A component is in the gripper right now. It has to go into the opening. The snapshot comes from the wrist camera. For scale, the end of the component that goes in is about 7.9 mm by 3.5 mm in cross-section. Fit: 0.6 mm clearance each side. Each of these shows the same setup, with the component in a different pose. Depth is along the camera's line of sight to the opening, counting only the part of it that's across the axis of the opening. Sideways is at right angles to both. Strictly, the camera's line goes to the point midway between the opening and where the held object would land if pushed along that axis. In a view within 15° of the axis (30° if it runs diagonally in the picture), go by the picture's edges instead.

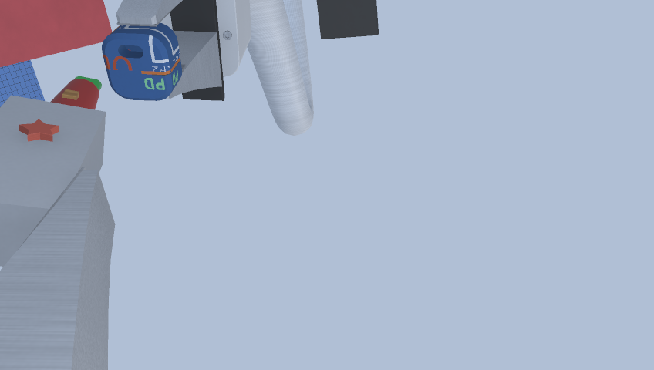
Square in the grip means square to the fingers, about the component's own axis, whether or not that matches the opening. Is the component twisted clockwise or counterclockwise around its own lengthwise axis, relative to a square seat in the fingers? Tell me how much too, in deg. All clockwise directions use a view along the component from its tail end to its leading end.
clockwise, 16 degrees

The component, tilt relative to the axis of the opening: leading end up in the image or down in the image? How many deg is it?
0 degrees

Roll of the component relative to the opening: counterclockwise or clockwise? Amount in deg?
clockwise, 15 degrees

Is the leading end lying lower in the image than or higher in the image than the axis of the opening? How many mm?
higher, 0.4 mm
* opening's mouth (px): (130,51)

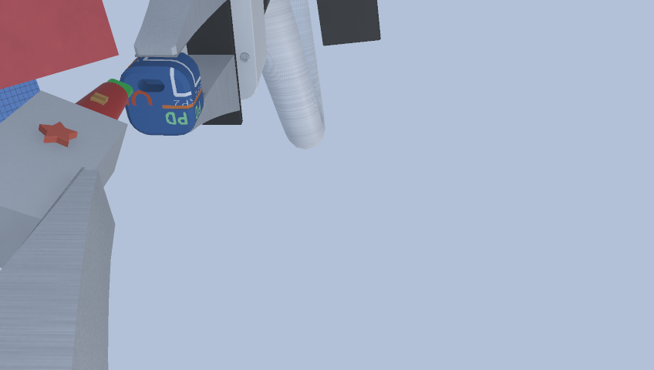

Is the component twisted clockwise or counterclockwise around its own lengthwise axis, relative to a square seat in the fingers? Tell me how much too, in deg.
clockwise, 26 degrees

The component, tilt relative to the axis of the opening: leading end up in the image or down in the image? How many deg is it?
down, 1 degree

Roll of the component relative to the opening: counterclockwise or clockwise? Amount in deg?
clockwise, 26 degrees

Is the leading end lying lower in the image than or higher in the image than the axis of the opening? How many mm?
higher, 3.8 mm
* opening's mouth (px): (150,85)

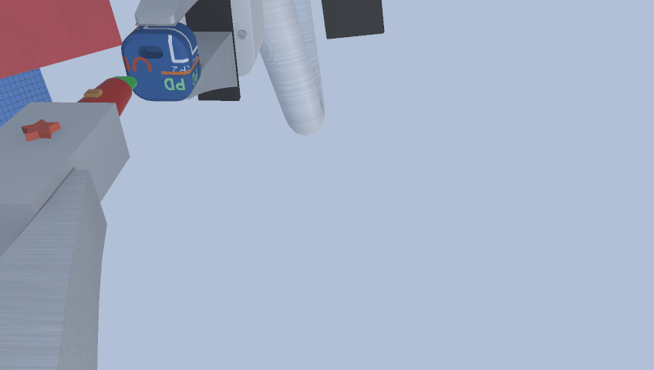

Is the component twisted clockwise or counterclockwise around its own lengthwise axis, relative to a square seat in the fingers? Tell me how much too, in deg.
0 degrees

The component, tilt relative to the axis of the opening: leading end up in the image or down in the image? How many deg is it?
0 degrees

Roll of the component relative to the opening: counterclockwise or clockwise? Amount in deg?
0 degrees

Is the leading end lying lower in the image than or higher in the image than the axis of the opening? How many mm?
0.0 mm
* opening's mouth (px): (150,52)

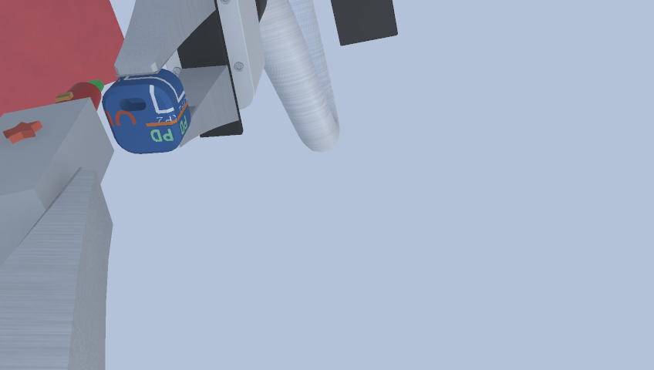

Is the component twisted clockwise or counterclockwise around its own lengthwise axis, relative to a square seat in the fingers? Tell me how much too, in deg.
counterclockwise, 8 degrees

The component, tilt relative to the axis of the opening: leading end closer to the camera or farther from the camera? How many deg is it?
farther, 8 degrees

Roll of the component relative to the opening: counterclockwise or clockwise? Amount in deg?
counterclockwise, 3 degrees
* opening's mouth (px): (132,104)

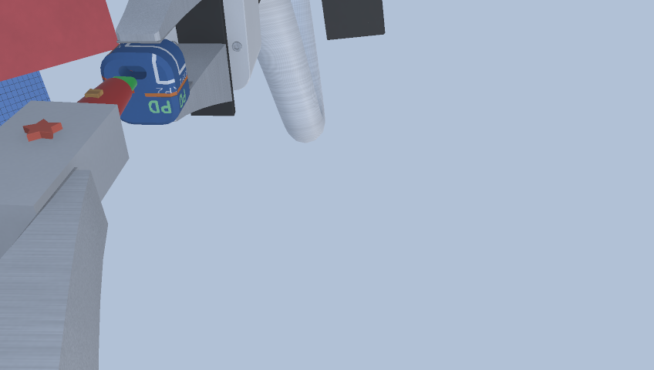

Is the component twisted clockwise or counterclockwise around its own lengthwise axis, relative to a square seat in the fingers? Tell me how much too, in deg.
clockwise, 2 degrees

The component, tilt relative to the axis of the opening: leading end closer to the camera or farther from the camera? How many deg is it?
0 degrees

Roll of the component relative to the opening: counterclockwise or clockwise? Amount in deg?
clockwise, 2 degrees

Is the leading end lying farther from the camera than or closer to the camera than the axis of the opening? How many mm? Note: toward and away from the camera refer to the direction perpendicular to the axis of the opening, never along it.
farther, 0.1 mm
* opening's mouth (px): (132,72)

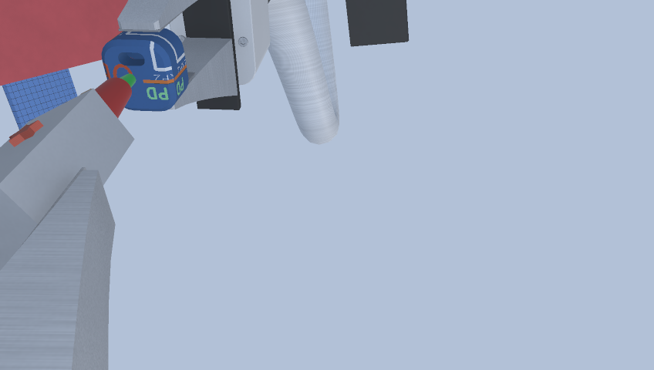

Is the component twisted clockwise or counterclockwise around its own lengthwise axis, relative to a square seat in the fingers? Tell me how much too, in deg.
counterclockwise, 26 degrees

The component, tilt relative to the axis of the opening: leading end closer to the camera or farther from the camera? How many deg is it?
farther, 2 degrees

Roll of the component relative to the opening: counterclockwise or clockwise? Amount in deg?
counterclockwise, 26 degrees

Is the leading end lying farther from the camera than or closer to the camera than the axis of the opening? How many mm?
closer, 1.7 mm
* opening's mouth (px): (131,59)

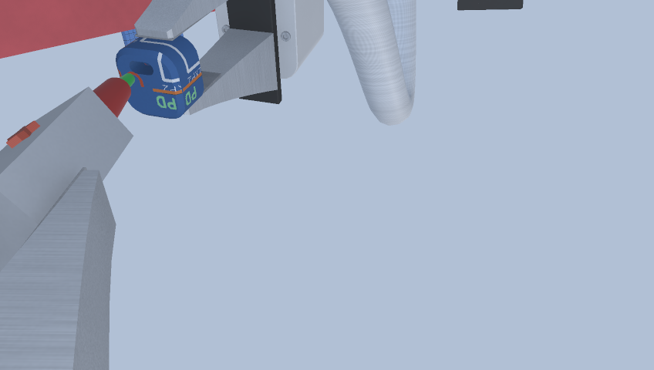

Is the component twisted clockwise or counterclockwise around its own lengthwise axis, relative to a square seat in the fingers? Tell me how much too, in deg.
counterclockwise, 30 degrees

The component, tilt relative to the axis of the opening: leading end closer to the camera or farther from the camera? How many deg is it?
farther, 15 degrees

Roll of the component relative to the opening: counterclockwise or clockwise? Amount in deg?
counterclockwise, 30 degrees

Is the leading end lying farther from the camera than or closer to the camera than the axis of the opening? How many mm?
closer, 3.4 mm
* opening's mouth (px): (141,68)

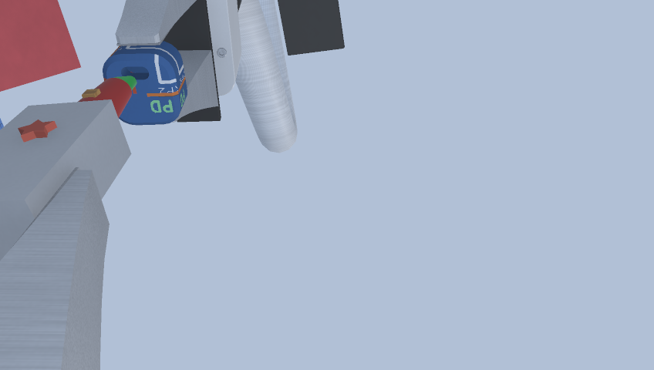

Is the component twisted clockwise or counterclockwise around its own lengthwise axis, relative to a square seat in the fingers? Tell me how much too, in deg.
counterclockwise, 5 degrees

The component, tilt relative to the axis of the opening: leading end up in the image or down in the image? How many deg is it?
up, 2 degrees

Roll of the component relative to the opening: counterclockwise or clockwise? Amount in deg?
counterclockwise, 5 degrees

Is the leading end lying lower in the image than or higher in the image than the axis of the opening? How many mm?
higher, 1.5 mm
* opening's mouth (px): (135,73)
